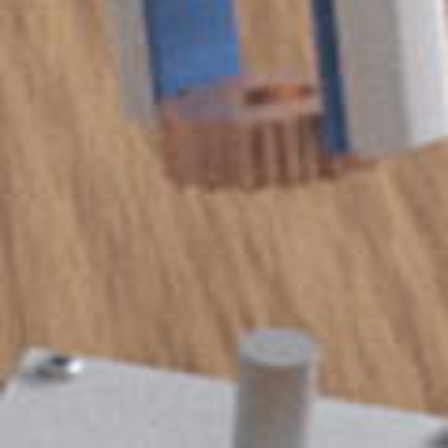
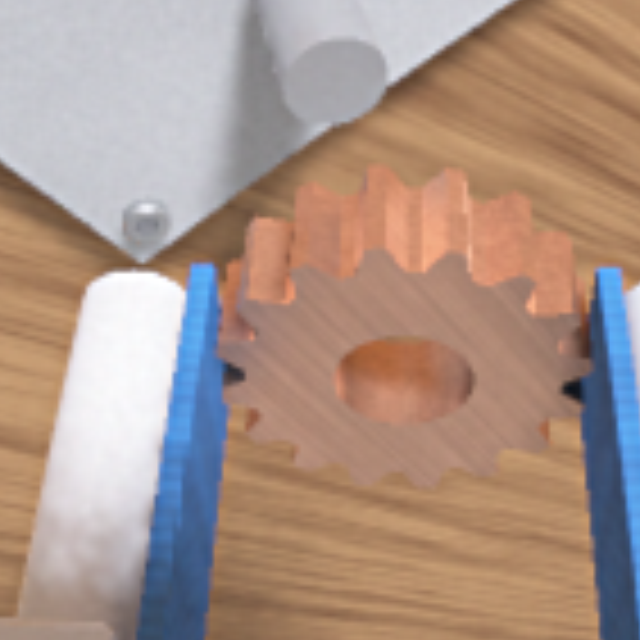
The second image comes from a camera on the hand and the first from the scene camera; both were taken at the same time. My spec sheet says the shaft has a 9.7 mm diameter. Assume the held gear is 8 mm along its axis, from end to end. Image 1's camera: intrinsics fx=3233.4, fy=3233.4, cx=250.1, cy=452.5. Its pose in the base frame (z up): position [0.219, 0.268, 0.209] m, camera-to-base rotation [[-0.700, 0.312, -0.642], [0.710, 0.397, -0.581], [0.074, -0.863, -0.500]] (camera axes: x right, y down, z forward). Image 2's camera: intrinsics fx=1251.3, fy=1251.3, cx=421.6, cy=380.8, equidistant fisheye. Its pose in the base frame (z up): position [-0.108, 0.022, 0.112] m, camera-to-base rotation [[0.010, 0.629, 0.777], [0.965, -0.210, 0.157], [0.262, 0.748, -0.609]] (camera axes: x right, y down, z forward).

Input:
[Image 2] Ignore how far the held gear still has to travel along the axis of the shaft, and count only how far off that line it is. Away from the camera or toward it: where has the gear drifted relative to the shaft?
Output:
Away from it

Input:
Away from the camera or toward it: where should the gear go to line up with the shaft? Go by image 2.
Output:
Toward it

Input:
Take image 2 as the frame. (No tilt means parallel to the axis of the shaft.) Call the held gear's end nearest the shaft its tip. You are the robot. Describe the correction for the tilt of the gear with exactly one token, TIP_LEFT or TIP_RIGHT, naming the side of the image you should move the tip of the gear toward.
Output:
TIP_LEFT

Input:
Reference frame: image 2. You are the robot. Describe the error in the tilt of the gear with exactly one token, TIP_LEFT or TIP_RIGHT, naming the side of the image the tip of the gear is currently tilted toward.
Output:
TIP_RIGHT
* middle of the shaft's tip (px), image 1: (279, 346)
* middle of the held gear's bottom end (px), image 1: (281, 161)
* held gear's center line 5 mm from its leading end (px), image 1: (276, 119)
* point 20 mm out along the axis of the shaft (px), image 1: (292, 198)
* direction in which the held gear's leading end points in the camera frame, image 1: [0.11, 0.94, 0.33]
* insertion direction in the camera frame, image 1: [-0.07, 0.86, 0.50]
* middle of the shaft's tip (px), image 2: (335, 82)
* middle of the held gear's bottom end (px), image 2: (404, 300)
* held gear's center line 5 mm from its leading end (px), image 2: (404, 349)
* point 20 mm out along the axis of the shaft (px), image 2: (390, 231)
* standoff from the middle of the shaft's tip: 25.3 mm
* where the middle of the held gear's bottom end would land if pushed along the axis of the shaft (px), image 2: (333, 102)
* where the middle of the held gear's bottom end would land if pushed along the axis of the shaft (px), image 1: (264, 351)

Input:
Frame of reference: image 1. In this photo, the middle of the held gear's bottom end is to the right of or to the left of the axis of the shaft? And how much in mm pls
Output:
1.7 mm left

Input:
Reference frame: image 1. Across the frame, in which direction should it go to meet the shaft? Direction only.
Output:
right
